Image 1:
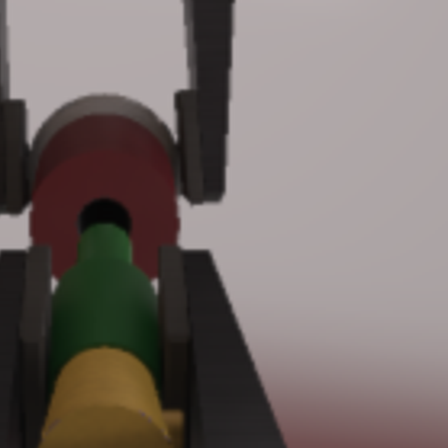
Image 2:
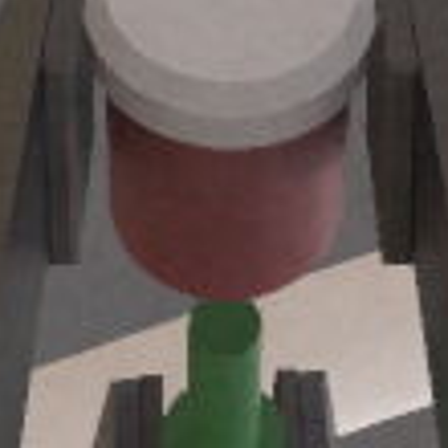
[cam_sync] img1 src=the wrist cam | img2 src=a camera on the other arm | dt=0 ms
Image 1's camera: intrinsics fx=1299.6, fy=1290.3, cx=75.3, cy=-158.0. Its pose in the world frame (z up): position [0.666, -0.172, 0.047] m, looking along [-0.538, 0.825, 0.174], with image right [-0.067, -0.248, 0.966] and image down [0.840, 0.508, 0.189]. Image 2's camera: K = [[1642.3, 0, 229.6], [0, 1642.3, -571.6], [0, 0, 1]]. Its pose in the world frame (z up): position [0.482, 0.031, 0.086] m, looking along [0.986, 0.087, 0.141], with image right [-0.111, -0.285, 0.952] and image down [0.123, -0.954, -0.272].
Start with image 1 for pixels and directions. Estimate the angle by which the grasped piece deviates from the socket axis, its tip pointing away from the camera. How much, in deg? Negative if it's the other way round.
0.0
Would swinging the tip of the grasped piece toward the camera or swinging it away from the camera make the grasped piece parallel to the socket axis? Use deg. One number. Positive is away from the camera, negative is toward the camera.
0.0
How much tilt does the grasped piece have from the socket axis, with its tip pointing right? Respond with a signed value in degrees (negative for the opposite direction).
0.0
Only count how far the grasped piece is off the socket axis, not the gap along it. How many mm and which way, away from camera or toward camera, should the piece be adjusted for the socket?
2 mm away from the camera.
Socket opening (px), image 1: [104, 224]
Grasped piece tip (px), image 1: [104, 249]
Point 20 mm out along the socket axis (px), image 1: [104, 288]
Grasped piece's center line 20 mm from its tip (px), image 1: [104, 324]
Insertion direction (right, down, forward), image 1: [0.02, -0.06, 1.00]
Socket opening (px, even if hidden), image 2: [226, 190]
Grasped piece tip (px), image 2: [225, 322]
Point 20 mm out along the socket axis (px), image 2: [223, 341]
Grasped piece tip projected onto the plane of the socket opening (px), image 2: [227, 214]
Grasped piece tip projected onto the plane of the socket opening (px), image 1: [104, 207]
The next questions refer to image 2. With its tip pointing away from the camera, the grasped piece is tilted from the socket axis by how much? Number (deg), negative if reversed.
0.0
